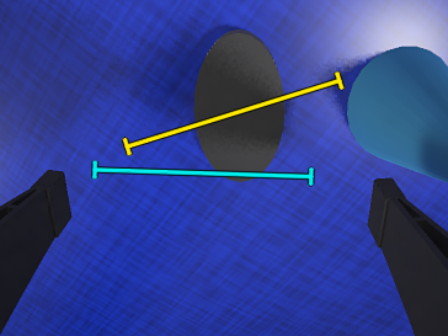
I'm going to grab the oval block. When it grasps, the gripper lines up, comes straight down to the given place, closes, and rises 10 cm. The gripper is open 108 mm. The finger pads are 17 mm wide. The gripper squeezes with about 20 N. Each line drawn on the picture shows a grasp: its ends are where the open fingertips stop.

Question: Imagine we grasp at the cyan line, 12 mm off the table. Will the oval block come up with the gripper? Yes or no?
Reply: No
